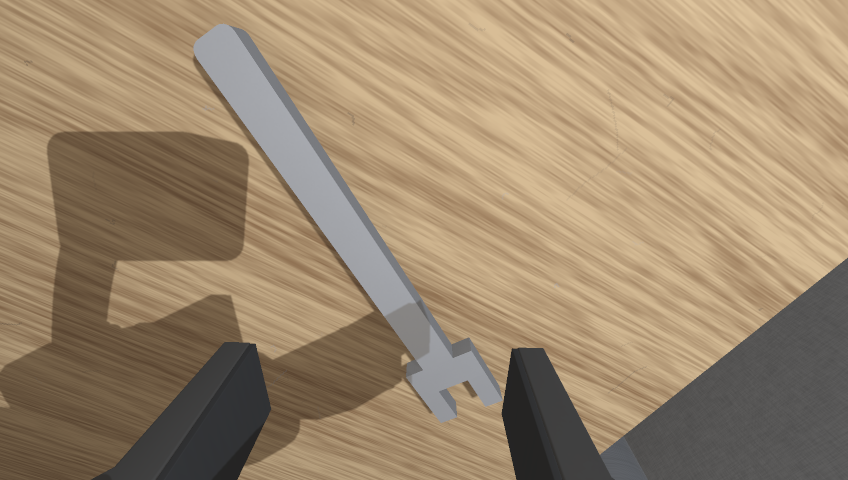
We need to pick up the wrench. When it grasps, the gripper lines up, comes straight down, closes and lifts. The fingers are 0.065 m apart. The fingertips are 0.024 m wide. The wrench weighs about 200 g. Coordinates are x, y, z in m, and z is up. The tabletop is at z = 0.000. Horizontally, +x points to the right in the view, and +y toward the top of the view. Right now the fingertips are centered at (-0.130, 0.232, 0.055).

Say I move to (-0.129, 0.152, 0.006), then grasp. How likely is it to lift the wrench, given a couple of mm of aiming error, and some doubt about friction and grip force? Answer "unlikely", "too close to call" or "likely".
too close to call
